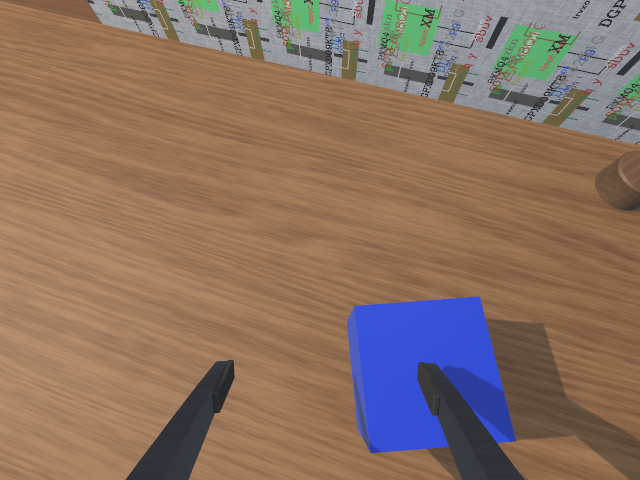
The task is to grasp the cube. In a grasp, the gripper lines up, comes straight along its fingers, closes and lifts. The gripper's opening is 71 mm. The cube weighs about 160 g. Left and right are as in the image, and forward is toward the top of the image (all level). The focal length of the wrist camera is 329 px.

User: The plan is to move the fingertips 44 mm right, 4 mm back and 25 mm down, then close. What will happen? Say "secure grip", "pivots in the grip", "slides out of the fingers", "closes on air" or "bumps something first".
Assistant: secure grip

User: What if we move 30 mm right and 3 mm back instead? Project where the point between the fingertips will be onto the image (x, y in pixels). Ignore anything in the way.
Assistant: (403, 377)

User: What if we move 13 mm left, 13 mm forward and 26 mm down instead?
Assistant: (297, 340)
